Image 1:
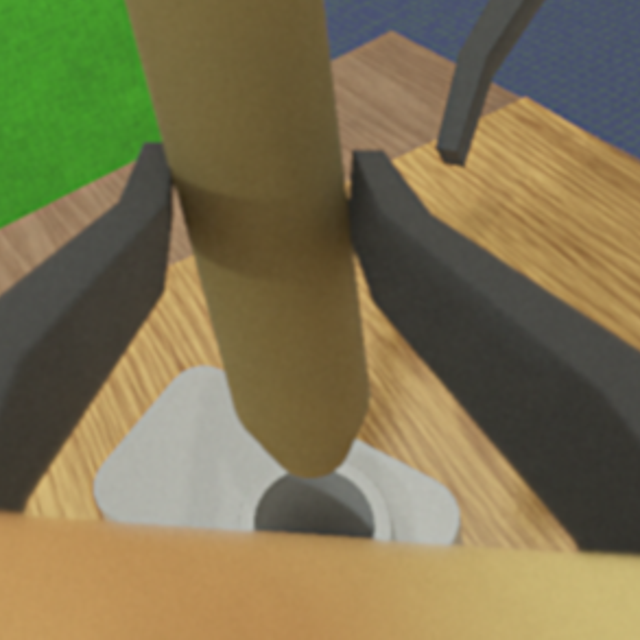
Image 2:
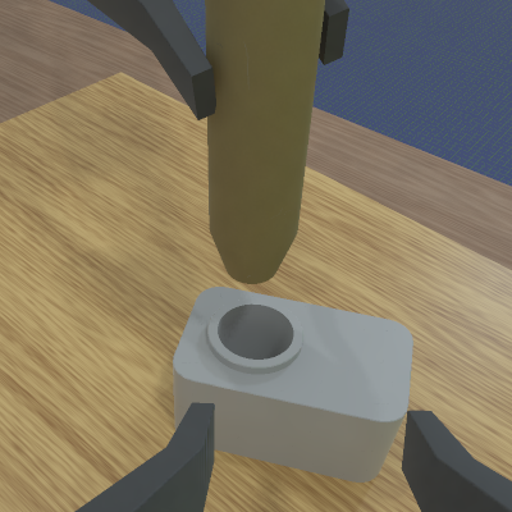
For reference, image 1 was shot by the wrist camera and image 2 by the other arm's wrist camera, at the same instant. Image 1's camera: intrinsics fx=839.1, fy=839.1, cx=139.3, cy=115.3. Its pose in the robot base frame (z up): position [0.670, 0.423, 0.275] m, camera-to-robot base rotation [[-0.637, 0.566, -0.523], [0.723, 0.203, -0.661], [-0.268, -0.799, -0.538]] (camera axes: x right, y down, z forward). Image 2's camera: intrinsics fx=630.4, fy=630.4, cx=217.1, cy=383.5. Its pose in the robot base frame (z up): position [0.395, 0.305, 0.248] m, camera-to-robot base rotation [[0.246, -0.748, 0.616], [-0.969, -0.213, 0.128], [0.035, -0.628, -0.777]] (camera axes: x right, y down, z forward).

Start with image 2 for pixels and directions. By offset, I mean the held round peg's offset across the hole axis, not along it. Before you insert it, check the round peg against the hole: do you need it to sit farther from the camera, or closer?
Farther
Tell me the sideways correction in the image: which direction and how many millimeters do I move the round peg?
Right, 4.5 mm
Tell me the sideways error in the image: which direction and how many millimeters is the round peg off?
Left, 4.5 mm
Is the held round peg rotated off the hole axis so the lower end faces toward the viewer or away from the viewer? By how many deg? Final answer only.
1° away
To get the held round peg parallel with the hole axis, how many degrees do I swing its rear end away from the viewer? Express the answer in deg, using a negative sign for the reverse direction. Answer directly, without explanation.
1
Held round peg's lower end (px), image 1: x=309, y=441
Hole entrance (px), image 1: x=312, y=523
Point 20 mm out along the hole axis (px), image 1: x=300, y=481
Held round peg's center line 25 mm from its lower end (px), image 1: x=297, y=376
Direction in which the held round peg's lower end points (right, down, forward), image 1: [0.23, 0.81, 0.54]
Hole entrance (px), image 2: x=255, y=330
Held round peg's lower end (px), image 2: x=251, y=266
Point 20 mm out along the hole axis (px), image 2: x=259, y=296
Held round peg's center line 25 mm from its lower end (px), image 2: x=254, y=212
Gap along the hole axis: 37.3 mm
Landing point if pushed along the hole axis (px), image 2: x=244, y=333
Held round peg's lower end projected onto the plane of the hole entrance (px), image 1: x=331, y=522
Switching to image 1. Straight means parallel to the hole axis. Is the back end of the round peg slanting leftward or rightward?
It slants rightward.
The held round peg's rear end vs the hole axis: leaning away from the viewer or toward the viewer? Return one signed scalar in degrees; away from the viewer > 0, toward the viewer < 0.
0
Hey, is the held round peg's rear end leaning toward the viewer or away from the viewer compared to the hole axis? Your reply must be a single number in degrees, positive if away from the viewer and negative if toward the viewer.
0
